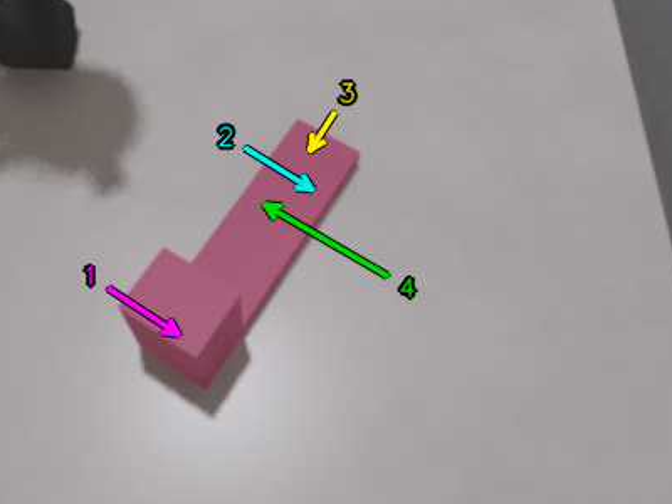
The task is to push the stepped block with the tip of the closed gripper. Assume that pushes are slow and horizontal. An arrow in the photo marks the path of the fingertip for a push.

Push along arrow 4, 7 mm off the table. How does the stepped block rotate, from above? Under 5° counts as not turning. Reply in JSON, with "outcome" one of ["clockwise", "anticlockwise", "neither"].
{"outcome": "anticlockwise"}
